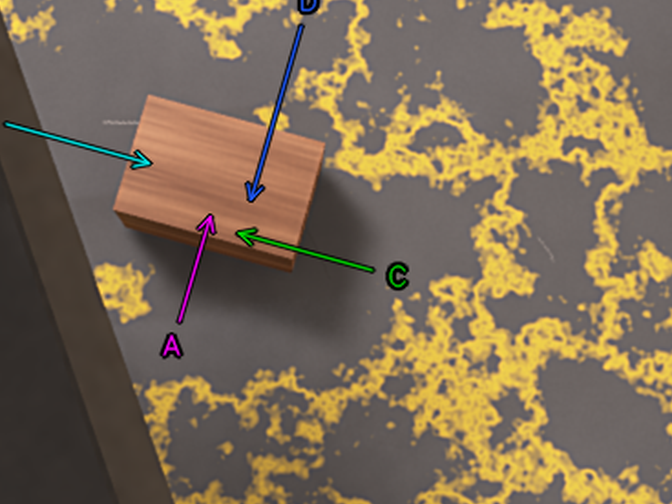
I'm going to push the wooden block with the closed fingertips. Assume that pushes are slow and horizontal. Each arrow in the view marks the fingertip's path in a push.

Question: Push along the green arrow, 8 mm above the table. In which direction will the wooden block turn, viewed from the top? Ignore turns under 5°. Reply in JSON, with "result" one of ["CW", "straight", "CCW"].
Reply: {"result": "CW"}
